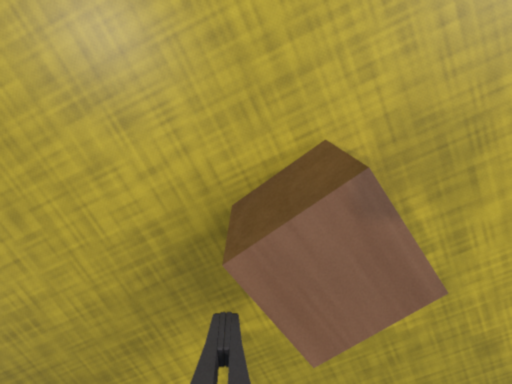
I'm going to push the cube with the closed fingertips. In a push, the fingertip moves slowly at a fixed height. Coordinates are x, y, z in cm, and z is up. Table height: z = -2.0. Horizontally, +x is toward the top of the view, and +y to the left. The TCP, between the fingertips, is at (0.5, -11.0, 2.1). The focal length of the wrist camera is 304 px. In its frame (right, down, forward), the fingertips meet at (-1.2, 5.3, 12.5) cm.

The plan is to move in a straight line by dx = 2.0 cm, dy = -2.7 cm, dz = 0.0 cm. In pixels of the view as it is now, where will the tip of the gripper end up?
(295, 277)

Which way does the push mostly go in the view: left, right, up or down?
right

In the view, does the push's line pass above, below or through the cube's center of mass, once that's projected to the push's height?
Through it

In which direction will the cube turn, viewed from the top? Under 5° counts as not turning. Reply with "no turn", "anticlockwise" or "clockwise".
no turn
